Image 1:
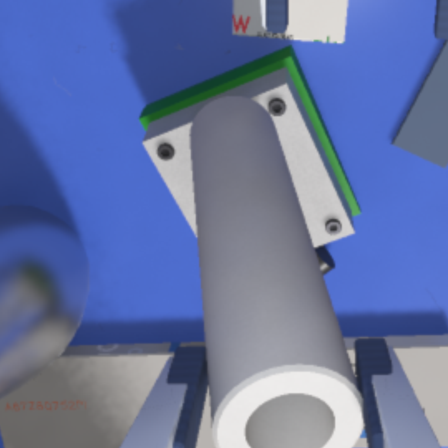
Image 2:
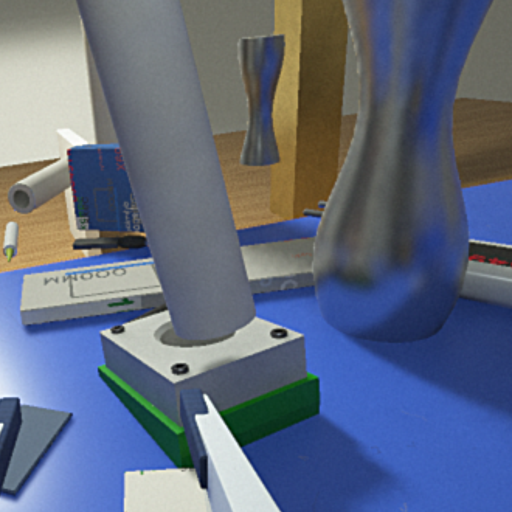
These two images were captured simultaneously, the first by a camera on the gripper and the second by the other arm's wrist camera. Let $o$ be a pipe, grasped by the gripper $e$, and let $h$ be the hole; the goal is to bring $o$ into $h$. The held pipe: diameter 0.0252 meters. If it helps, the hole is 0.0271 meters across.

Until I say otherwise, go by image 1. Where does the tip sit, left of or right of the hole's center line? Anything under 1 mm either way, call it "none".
Left
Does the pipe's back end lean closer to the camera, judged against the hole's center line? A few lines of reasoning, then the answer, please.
Tip at x=233, y=136
50 mm back along its center line: x=250, y=222
If it were straight, that would be at x=220, y=226
The difference has a component of 5.8 px closer to the camera
At about 3.62 px/mm, that's 5.8 / 3.62 = 1.6 mm
Its back end leans asin(1.6 / 50) = 2° that way, so its tip points farther from the camera
Final answer: Yes
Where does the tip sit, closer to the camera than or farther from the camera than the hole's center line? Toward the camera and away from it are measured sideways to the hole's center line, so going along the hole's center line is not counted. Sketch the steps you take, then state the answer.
Image 1: tip at x=233, y=136, hole at x=246, y=197
Image 2: tip at x=214, y=320, hole at x=196, y=329
Let g be the gap along the axis, d the offset away from image 1's camera, and s the offset to the right in image 1
s ≈ -6.0 mm
In image 1 it looks -17.3 mm out along the axis: 0.49 g + 0.87 d + 0.02 s = -17.3
In image 2 it looks 2.1 mm out along the axis: 0.93 g + 0.37 d + 0.01 s = 2.1
Solving: g = 13.1 mm, d = -27.1 mm
Final answer: Closer
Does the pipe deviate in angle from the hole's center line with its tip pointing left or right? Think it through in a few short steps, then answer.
Tip at x=233, y=136
50 mm back along its center line: x=250, y=222
If it were straight, that would be at x=220, y=226
The difference has a component of 28.6 px right
At about 4.25 px/mm, that's 28.6 / 4.25 = 6.7 mm
Its back end leans asin(6.7 / 50) = 8° that way, so its tip points left
Final answer: Left
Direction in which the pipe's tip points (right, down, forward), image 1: [-0.15, -0.48, 0.87]
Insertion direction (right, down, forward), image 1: [-0.01, -0.50, 0.87]
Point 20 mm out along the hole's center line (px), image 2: x=189, y=276
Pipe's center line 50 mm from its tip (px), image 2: x=170, y=159
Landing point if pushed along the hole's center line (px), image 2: x=219, y=359
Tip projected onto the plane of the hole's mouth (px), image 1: x=235, y=118
